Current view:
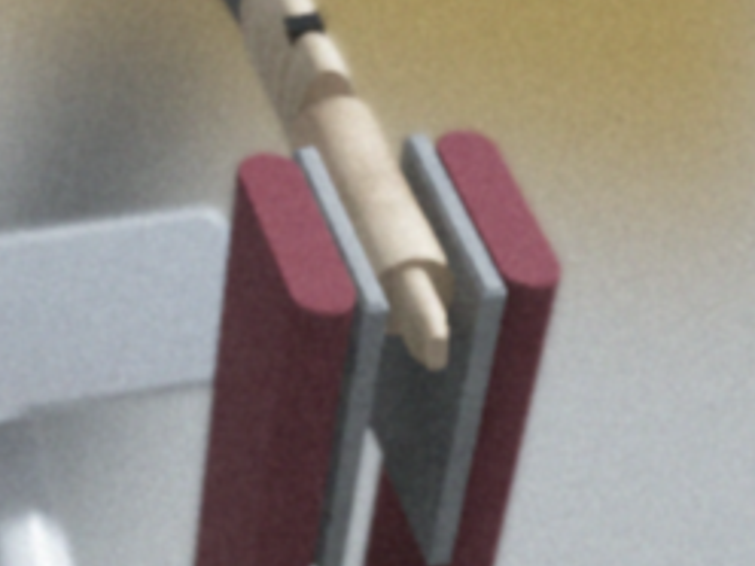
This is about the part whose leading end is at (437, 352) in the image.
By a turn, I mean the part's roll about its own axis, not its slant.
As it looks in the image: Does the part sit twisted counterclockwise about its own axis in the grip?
Yes

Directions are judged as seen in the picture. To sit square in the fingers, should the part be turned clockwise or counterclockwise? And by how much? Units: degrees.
Clockwise, 8.8°

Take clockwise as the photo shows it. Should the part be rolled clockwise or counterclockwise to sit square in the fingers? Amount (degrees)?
Clockwise, 8.8°
